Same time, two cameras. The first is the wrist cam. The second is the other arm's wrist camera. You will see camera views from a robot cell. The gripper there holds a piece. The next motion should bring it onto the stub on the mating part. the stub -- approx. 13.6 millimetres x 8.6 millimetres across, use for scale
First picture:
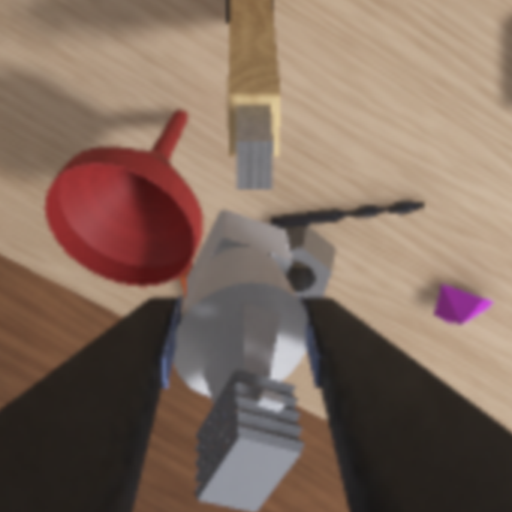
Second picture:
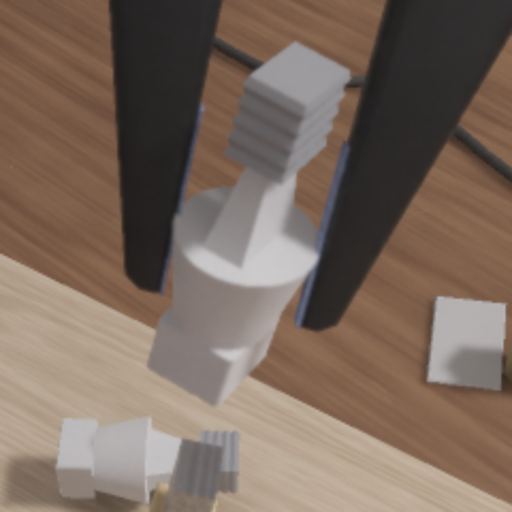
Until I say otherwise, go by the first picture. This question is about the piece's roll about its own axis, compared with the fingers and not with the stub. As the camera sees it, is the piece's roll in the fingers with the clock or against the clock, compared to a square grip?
with the clock
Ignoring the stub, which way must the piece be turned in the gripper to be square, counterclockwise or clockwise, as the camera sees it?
It must be turned counterclockwise in the gripper.
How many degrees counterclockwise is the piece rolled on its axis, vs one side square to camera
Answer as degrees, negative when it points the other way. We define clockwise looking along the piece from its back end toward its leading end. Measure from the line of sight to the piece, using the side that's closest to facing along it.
-26
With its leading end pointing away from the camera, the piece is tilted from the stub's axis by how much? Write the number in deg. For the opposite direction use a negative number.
7
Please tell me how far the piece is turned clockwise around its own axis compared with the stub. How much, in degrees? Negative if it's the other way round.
24
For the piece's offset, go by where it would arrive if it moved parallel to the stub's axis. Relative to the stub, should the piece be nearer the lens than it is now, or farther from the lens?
Nearer
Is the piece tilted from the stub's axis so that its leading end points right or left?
Left
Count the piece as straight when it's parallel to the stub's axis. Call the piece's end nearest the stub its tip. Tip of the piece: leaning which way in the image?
Left
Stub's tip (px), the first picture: [254, 166]
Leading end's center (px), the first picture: [235, 256]
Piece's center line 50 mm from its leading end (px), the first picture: [246, 457]
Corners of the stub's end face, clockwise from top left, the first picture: [236, 142], [273, 142], [271, 189], [236, 189]
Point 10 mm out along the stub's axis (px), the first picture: [255, 192]
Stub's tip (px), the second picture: [198, 468]
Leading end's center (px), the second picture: [206, 361]
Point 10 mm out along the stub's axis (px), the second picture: [209, 435]
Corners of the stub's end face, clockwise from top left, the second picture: [181, 437], [223, 447], [216, 499], [173, 490]
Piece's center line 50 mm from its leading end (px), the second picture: [293, 95]
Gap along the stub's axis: 3.0 cm
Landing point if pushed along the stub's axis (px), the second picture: [175, 468]
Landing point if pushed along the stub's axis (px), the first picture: [236, 171]
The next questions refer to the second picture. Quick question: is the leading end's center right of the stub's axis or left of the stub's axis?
Left
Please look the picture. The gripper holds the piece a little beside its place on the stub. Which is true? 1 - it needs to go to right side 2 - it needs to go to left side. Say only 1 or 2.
1
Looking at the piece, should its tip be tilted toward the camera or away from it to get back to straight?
away
